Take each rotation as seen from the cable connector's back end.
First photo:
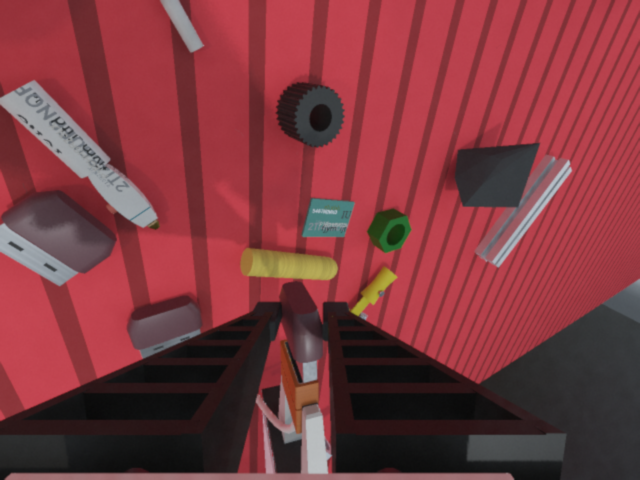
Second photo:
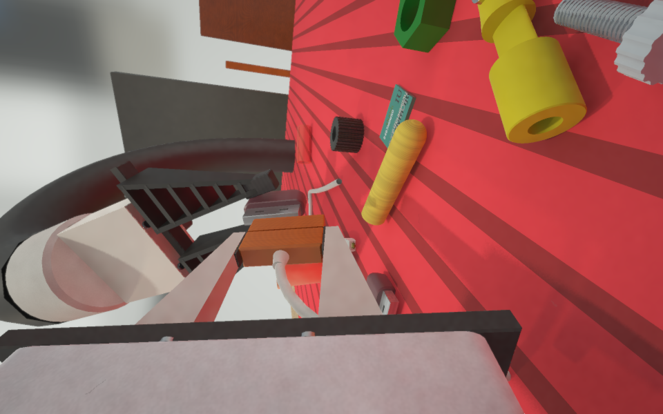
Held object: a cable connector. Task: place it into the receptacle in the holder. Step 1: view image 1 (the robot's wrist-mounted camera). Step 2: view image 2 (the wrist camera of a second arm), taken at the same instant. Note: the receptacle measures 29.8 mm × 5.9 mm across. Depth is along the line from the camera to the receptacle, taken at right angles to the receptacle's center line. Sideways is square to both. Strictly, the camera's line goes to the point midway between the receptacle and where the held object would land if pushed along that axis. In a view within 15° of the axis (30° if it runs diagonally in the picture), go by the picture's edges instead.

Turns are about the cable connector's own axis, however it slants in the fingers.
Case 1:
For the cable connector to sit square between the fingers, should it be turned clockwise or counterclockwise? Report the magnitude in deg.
clockwise, 18°
